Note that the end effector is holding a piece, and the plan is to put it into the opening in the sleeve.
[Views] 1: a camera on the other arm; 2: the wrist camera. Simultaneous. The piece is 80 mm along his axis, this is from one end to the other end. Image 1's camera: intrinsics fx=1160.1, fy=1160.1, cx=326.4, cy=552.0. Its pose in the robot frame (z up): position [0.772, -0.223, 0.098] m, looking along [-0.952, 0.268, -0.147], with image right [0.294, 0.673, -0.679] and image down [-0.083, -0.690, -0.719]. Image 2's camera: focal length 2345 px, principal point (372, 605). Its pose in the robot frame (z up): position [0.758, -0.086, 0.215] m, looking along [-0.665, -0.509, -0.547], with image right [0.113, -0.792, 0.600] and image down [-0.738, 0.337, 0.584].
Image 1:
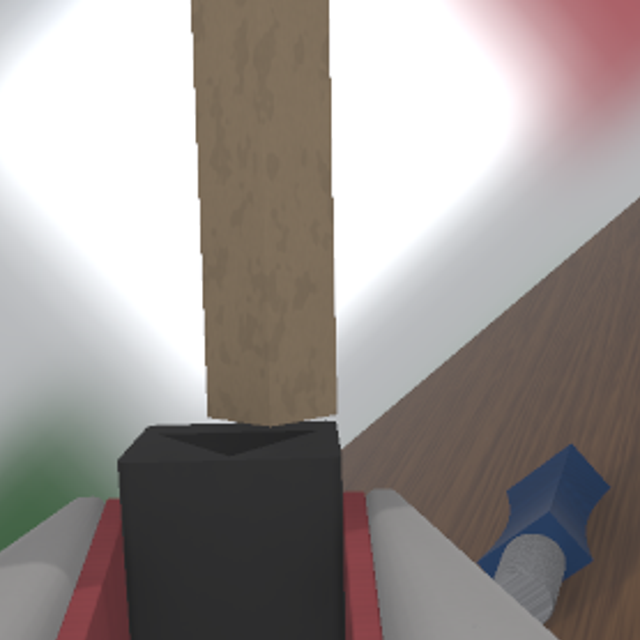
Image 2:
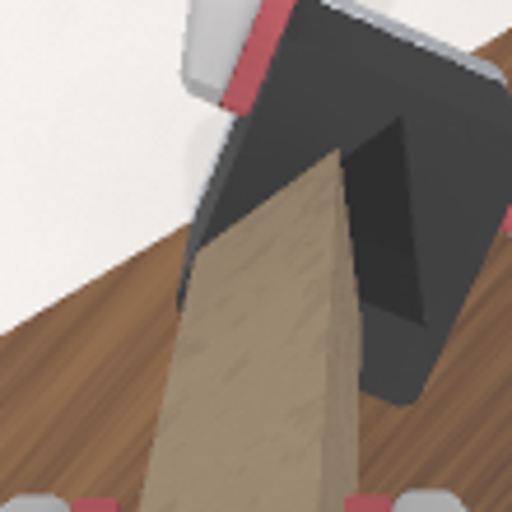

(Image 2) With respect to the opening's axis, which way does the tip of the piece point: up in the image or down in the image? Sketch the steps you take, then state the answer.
Tip at (298, 241)
30 mm back along its center line: (284, 378)
If it were straight, that would be at (295, 357)
The difference has a component of 21.4 px down in the image
At about 14.27 px/mm, that's 21.4 / 14.27 = 1.5 mm
Its back end leans asin(1.5 / 30) = 3° that way, so its tip points up in the image
Answer: up
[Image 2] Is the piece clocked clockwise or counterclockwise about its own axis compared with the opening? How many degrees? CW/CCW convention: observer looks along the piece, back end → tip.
counterclockwise, 1°
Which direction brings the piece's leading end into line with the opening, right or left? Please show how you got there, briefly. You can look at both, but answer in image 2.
Tip at (298, 241), opening at (352, 229)
Gap along the axis ≈ 1.7 mm
Pushed straight in, it lands at (298, 236)
Its miss has a component of 54.0 px left
Scale that way ≈ 12.62 px/mm
Offset = 54.0 / 12.62 = 4.3 mm
Answer: right
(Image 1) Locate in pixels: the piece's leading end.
(271, 419)
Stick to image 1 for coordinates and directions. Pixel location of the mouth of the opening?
(236, 439)
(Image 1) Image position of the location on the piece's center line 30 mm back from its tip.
(262, 119)
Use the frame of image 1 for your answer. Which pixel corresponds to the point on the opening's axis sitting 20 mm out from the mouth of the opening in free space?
(227, 240)
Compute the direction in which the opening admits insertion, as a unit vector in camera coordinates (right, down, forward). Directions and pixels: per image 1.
[0.02, 0.97, 0.25]
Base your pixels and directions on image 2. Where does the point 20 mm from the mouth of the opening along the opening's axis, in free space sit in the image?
(356, 300)
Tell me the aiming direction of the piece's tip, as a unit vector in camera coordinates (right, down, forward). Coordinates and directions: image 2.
[0.00, -0.45, 0.90]
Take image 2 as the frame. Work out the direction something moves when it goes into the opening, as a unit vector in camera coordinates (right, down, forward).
[-0.02, -0.40, 0.92]
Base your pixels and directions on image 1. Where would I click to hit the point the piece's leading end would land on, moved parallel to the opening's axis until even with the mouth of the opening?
(272, 435)
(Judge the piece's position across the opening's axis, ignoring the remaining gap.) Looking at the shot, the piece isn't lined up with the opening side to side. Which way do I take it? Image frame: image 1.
Left
